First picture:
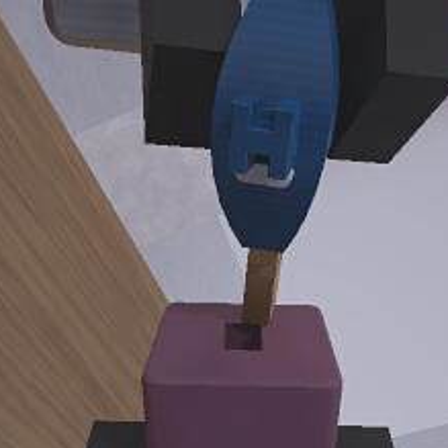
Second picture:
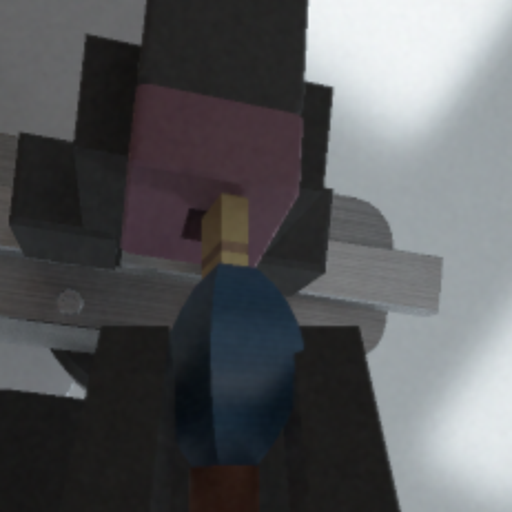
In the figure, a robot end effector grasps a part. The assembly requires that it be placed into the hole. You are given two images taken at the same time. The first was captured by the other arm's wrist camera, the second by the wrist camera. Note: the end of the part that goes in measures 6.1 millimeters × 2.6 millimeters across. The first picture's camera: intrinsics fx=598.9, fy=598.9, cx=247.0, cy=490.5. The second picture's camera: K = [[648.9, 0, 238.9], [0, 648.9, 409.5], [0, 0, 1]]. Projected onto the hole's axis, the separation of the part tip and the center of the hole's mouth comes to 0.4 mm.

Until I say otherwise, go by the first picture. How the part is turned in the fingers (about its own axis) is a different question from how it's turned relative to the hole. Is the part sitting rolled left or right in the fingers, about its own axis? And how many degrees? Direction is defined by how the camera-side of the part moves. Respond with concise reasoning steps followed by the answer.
Across its tip, its midline runs from (245, 311) to (272, 315)
Square in the fingers, that would run from (245, 312) to (271, 313)
So it's rolled about 20° left
So: 20 degrees left
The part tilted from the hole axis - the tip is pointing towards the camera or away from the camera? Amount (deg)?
4 degrees away
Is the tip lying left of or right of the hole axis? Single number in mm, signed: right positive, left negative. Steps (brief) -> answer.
Tip at (258, 313), hole at (243, 335)
Gap along the axis ≈ 0.4 mm
Pushed straight in, it lands at (258, 316)
Its miss has a component of 15.0 px right
Scale that way ≈ 10.42 px/mm
Offset = 15.0 / 10.42 = 1.4 mm
So: 1.4
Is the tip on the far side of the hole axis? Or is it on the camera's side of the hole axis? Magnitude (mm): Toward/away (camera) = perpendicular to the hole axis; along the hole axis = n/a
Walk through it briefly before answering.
The first picture: tip at (258, 313), hole at (243, 335)
The second picture: tip at (224, 207), hole at (200, 226)
Let g be the gap along the axis, d the offset away from the first picture's camera, and s the offset to the right in the first picture
s ≈ 1.4 mm
In the first picture it looks 2.2 mm out along the axis: 0.94 g + 0.35 d = 2.2
In the second picture it looks -2.0 mm out along the axis: 0.89 g - 0.45 d + 0.06 s = -2.0
Solving: g = 0.4 mm, d = 5.3 mm
So: 5.3 mm to the far side
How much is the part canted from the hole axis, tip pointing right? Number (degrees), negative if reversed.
-5
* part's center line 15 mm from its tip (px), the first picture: (279, 141)
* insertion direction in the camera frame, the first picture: [-0.02, 0.82, 0.57]
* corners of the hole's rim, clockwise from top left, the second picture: (188, 207), (222, 213), (211, 243), (180, 238)
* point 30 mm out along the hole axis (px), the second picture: (176, 510)
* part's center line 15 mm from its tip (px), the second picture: (223, 356)
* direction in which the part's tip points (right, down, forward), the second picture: [0.00, -0.99, 0.12]
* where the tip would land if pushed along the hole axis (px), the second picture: (224, 204)
